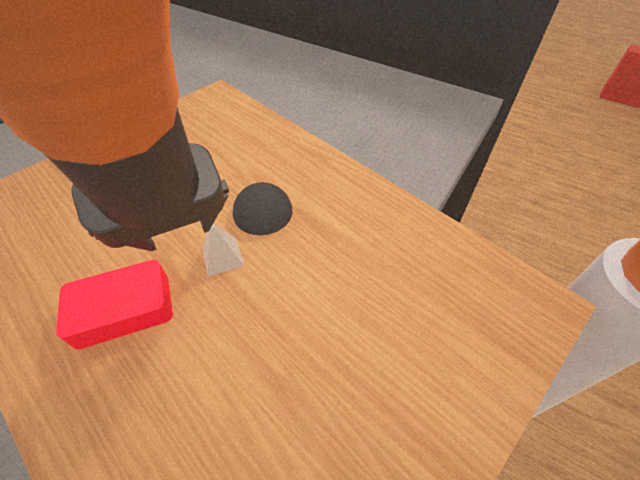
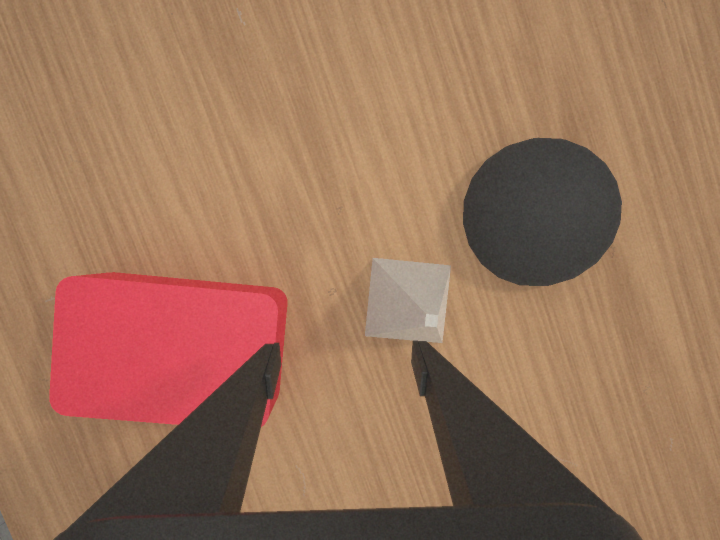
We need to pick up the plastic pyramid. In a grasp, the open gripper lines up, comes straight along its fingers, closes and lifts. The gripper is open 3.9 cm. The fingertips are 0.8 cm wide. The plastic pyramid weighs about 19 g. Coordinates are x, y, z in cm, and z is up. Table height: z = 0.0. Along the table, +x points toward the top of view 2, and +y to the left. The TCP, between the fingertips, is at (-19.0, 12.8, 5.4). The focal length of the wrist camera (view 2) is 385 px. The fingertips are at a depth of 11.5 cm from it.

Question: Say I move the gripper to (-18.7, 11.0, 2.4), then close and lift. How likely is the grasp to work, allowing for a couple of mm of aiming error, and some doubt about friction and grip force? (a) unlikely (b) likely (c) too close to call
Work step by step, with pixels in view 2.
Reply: Open fingertips: (342, 321) and (445, 320)
Their height above the table: 2.4 cm
Way in: clear.
The fingers overlap it by 1.4 cm from their tips.
Width at the pads: 1.9 cm
Once gripped, the pads press on it about 20° from head-on.
Weight: about 19 g
Center of mass: (413, 305)
The pads can hold that.
Answer: b

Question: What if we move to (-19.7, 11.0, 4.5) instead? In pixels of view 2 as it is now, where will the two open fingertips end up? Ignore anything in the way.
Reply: (342, 366) and (462, 364)

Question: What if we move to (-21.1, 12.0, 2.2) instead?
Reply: (315, 383) and (416, 382)

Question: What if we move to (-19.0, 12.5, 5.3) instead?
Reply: (292, 352) and (422, 350)

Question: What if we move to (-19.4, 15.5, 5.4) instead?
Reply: (189, 368) and (322, 366)

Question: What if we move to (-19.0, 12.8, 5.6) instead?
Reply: (279, 354) and (412, 352)

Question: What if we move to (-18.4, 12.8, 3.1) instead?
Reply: (291, 316) and (400, 315)

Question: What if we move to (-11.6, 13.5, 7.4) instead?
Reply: (232, 64) and (399, 66)
